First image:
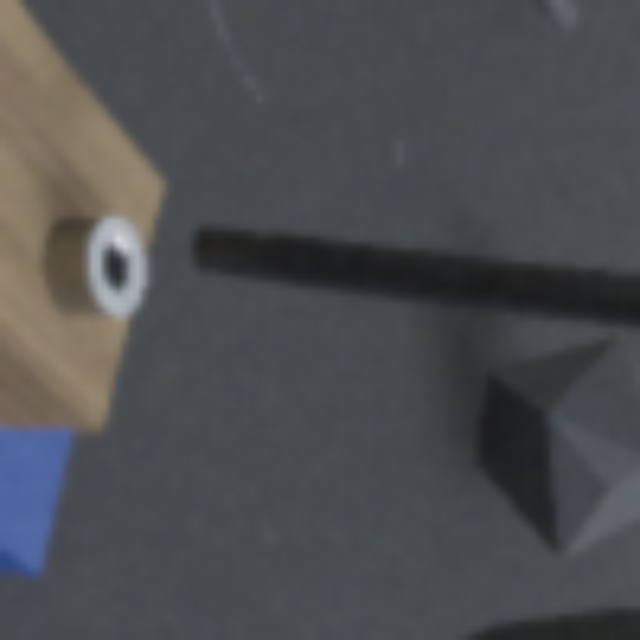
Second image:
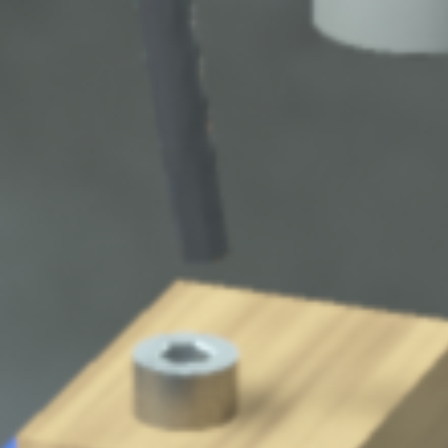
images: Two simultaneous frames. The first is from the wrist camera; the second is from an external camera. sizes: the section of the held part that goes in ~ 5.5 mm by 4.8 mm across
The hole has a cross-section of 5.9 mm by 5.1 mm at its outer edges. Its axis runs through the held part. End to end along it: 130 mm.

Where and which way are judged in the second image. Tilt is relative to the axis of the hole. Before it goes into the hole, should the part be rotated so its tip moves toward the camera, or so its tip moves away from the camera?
It should be rotated so its tip moves away from the camera.

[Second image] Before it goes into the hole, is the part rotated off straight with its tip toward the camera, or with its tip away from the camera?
It's rotated with its tip toward the camera.

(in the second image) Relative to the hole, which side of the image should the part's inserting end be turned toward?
Left

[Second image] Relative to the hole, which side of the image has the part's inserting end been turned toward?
Right

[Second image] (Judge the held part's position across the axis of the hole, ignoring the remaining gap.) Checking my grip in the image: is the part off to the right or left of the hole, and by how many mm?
Right, 1.9 mm
